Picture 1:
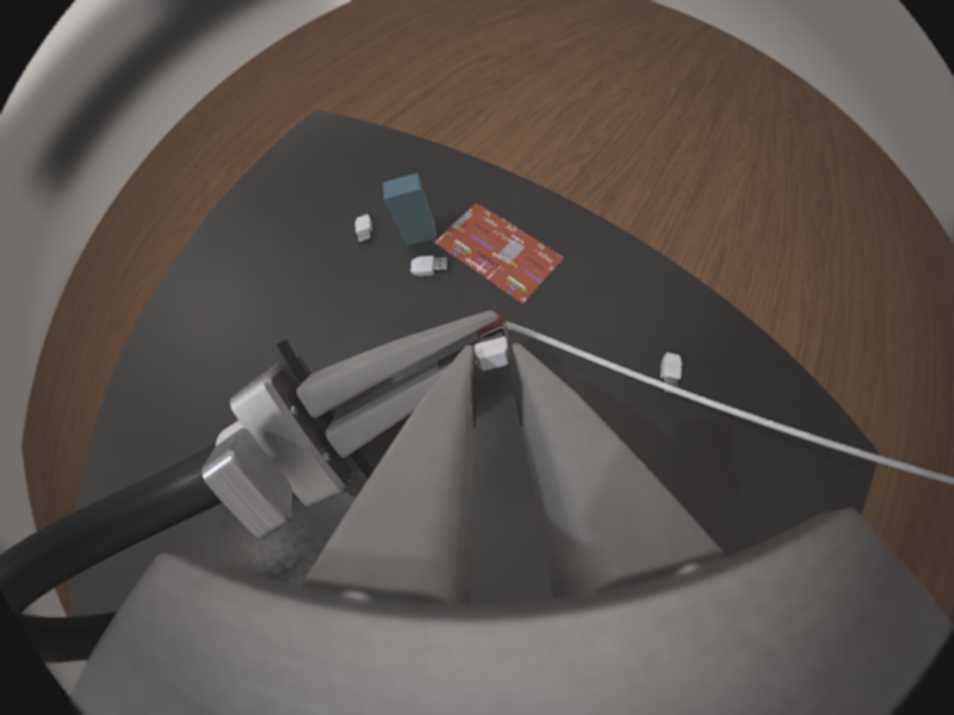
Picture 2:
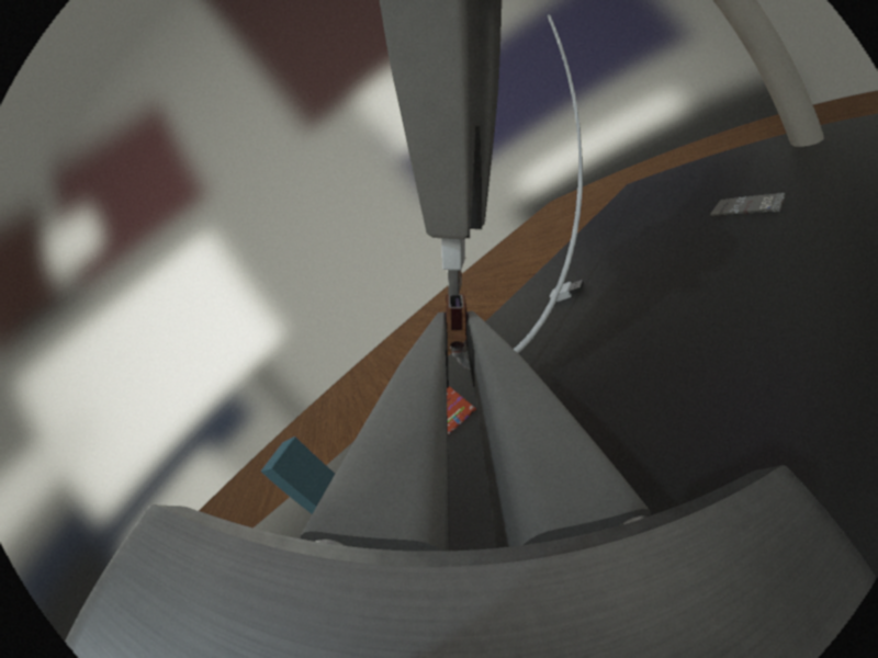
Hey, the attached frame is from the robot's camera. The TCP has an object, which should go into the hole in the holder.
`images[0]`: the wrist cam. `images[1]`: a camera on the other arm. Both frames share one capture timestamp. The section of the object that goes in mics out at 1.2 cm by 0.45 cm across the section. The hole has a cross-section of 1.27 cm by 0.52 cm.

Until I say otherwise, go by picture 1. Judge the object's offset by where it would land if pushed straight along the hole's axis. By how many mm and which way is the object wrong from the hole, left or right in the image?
1.8 mm left

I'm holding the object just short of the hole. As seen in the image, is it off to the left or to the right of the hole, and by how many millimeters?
To the left, 1.8 mm

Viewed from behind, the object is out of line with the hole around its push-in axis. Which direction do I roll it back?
Counterclockwise

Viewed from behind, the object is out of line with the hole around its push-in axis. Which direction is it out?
Clockwise

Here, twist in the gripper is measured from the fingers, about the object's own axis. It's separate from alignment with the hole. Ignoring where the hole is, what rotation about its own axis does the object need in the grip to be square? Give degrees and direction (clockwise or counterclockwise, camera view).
13° clockwise
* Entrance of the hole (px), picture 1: (494, 335)
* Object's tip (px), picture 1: (491, 340)
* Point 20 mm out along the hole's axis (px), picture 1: (495, 347)
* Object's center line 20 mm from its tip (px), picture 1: (492, 352)
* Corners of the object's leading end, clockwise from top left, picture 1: (479, 339), (501, 333), (503, 341), (481, 347)
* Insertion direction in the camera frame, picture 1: [-0.02, -0.33, 0.94]
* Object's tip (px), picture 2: (455, 290)
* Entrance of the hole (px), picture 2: (455, 300)
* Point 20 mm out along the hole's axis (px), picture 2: (454, 259)
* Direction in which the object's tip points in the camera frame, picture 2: [0.04, 0.87, 0.49]
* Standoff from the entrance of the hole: 6.2 mm
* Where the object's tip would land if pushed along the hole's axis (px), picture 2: (455, 302)
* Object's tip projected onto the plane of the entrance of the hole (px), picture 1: (490, 337)

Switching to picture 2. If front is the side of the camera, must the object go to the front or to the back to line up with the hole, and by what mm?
To the back, 1.9 mm.

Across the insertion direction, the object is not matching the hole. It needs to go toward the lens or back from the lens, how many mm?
Back from the lens, 1.9 mm.
